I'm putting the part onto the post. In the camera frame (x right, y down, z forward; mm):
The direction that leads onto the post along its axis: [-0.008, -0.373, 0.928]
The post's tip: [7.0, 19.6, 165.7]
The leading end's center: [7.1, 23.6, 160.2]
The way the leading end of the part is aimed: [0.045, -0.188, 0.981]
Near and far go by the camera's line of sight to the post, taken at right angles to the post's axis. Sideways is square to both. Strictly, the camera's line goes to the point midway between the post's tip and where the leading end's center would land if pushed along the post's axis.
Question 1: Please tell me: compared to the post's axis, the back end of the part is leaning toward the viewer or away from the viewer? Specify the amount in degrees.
Toward, 11°

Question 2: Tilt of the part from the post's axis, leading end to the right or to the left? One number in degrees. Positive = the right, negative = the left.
+2

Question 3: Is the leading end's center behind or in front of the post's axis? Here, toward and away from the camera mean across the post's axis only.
Behind
